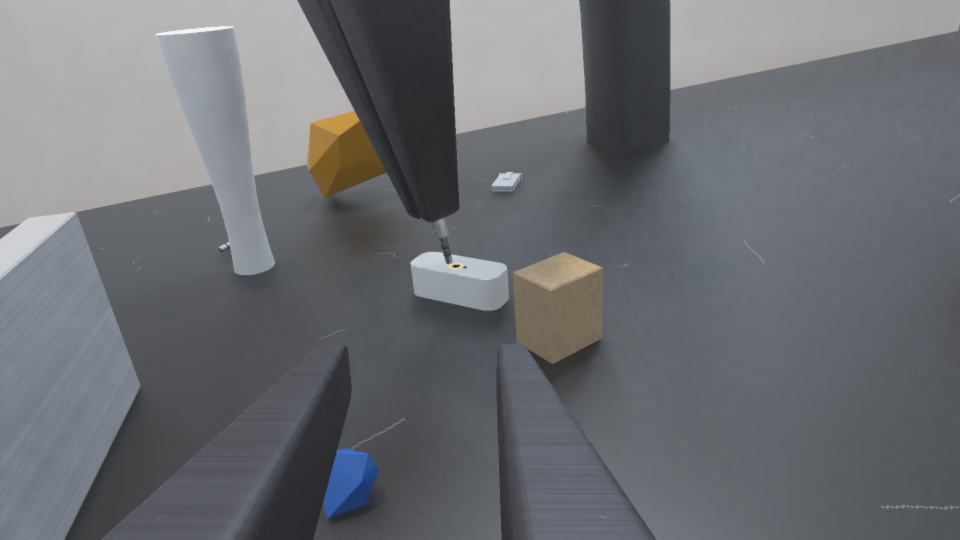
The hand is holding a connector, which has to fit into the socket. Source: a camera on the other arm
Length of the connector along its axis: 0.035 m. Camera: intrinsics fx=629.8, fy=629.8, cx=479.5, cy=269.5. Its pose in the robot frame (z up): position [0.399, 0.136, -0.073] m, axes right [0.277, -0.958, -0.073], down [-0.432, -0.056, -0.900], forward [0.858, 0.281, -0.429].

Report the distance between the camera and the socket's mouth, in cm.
29.4 cm

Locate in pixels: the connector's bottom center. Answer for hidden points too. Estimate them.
(449, 263)

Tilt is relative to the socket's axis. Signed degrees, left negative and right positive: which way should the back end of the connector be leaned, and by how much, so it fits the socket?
+9.2°

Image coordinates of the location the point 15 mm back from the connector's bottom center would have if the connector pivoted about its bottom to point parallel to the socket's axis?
(446, 233)

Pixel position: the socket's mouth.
(456, 266)

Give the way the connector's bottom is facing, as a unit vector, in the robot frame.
[0.00, -0.17, -0.99]

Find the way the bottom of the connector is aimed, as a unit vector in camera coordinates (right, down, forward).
[0.24, 0.90, 0.38]

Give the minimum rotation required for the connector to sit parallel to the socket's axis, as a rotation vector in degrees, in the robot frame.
[10, 0, 0]

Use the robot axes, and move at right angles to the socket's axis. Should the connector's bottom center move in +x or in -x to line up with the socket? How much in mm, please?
3 mm +x

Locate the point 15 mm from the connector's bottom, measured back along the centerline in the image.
(441, 233)

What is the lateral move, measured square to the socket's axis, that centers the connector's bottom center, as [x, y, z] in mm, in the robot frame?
[2.8, -2.0, 0.0]

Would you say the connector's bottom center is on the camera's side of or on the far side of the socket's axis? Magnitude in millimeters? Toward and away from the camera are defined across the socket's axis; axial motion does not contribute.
2 mm to the camera's side

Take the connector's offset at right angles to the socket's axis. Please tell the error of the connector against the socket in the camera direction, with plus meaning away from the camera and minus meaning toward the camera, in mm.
-2 mm

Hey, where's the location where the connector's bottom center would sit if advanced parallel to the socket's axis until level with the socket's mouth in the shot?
(450, 268)
